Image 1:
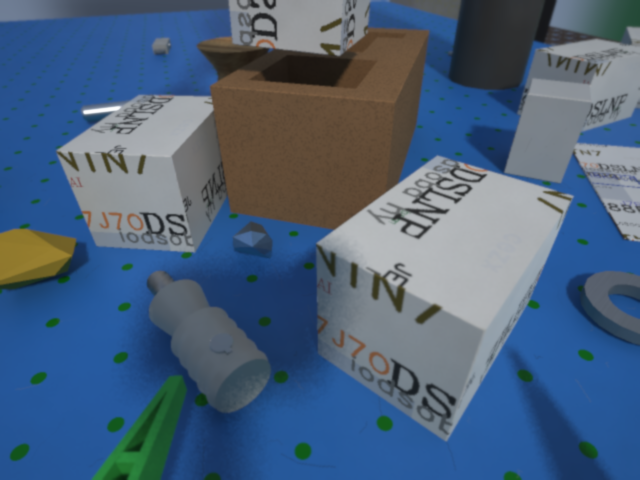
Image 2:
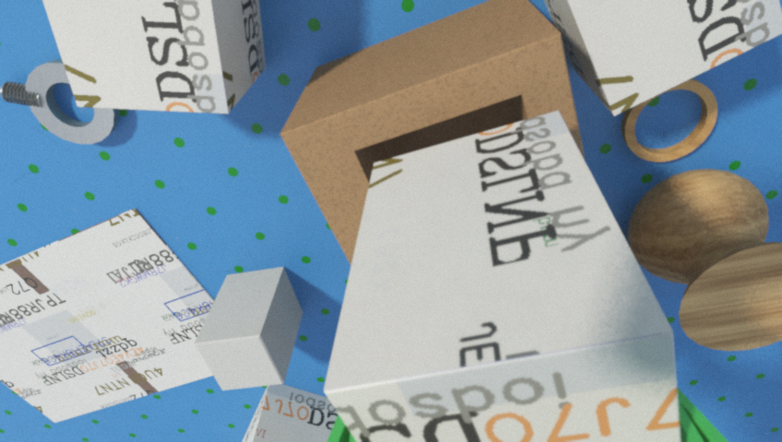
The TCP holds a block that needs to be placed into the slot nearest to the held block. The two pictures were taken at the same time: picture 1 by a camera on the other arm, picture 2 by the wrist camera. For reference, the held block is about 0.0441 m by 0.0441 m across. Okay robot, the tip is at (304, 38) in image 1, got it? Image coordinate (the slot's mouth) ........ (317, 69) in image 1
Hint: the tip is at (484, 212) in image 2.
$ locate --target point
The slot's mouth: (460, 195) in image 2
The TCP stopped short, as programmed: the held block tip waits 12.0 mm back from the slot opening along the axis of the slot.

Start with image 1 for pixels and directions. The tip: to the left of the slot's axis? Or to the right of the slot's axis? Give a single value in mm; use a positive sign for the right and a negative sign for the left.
-5

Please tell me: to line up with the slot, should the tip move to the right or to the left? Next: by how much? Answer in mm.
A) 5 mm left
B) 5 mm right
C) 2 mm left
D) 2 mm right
B

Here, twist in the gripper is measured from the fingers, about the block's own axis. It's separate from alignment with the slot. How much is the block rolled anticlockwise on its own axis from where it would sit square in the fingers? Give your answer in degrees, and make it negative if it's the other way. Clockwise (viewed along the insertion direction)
17

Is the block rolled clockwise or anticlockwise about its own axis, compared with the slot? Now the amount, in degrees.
Clockwise, 1°

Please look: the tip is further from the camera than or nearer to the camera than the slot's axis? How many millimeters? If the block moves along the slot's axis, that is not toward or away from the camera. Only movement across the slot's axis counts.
Further, 2 mm

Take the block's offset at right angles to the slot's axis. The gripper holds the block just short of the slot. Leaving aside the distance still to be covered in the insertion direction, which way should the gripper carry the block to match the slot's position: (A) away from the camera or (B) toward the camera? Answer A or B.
B

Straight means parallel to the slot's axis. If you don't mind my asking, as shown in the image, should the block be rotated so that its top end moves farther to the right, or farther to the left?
Its top end should move 2° farther to the left.

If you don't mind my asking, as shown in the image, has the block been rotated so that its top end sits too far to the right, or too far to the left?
Its top end sits 2° too far to the right.
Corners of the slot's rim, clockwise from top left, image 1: (248, 79), (287, 54), (377, 60), (356, 88)
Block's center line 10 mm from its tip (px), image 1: (304, 12)
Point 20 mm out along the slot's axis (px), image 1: (316, 18)
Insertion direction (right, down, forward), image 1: [0.01, 0.80, 0.60]
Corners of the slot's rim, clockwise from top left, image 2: (353, 150), (521, 94), (556, 235), (411, 274)
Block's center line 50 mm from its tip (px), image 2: (506, 370)
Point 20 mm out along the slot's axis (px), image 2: (466, 236)
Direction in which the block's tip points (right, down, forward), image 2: [0.07, -0.56, 0.82]
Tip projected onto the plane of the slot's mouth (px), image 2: (479, 189)
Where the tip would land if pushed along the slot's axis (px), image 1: (305, 68)
